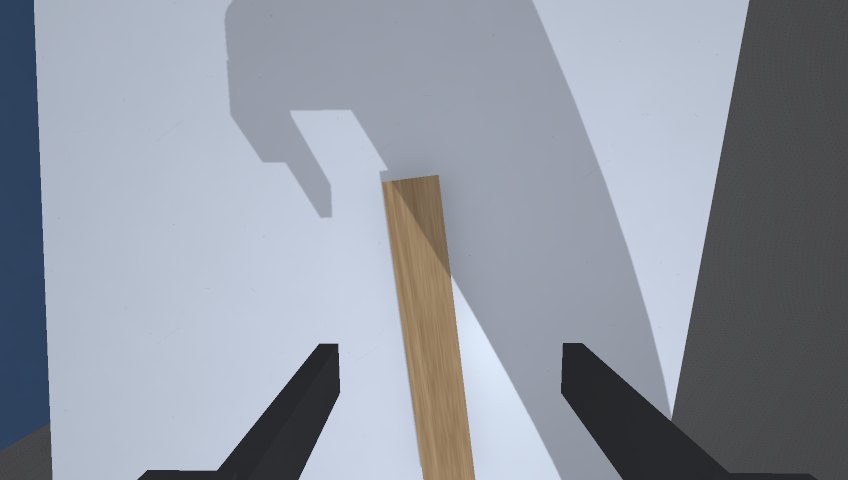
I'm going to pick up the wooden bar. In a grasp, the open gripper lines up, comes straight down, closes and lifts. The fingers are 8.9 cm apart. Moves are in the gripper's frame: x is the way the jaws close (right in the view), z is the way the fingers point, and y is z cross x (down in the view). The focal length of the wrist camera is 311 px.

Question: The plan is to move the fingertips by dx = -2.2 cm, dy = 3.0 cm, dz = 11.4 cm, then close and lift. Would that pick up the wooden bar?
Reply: Yes

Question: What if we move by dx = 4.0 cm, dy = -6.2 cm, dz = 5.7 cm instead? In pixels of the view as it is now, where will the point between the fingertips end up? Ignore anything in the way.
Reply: (513, 209)

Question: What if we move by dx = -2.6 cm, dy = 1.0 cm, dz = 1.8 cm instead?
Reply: (391, 368)

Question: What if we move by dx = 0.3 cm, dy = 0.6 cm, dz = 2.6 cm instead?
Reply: (451, 350)

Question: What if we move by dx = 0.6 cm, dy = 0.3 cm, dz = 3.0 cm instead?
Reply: (457, 341)

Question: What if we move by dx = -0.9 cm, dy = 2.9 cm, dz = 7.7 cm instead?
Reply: (427, 348)

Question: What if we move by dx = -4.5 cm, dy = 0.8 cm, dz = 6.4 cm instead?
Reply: (369, 325)

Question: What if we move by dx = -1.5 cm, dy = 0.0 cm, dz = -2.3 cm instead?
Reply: (409, 401)

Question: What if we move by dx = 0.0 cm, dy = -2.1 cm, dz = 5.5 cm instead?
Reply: (443, 283)
